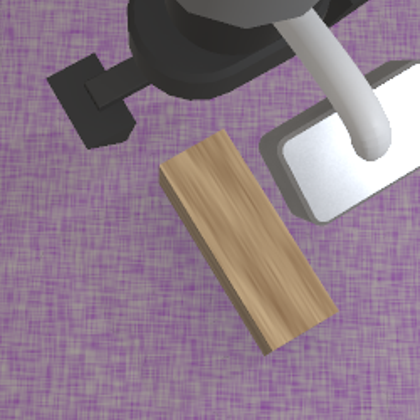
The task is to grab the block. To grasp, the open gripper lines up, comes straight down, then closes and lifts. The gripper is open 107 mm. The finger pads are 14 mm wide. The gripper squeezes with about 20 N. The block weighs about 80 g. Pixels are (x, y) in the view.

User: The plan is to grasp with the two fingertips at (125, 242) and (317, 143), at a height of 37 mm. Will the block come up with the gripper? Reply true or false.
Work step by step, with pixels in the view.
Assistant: Way in: clear.
Between the pads: nothing. They close 4 mm short of it.
Answer: false
